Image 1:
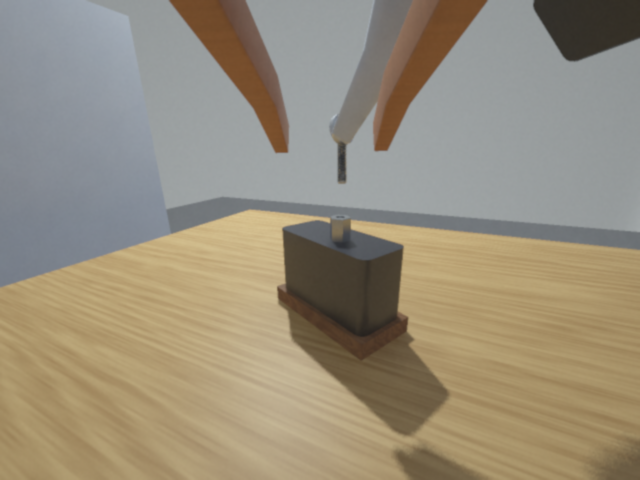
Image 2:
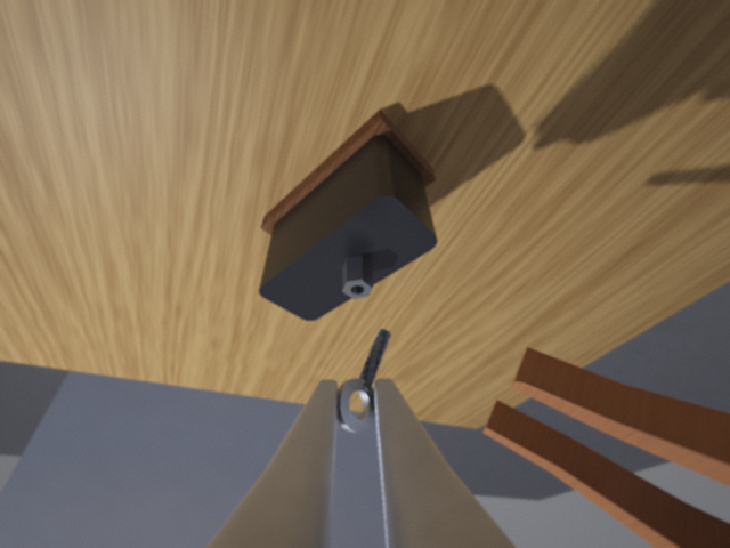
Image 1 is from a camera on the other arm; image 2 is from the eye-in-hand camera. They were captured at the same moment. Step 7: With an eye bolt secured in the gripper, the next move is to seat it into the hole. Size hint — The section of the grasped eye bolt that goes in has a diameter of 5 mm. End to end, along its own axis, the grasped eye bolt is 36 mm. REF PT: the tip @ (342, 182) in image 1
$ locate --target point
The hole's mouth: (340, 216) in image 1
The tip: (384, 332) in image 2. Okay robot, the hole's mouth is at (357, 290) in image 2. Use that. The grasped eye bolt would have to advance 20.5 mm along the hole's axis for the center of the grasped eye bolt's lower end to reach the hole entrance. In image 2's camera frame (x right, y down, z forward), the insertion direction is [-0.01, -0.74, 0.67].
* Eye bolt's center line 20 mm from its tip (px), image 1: (341, 145)
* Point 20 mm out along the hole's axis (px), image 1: (340, 181)
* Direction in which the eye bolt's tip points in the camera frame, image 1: [0.00, 1.00, -0.03]
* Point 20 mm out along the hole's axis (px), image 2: (358, 332)
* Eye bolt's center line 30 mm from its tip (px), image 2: (354, 410)
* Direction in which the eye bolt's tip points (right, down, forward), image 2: [0.36, -0.70, 0.61]
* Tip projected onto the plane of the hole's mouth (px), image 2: (381, 288)
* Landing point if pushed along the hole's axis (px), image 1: (341, 221)

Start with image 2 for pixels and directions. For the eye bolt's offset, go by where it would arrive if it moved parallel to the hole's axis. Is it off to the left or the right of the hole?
right

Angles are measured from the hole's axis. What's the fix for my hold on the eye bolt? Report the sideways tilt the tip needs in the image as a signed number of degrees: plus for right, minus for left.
-22°

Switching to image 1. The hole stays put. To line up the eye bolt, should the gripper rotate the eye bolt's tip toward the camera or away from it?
Rotate the tip 22° away from the camera.

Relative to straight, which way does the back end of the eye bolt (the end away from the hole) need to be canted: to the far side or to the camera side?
Camera side
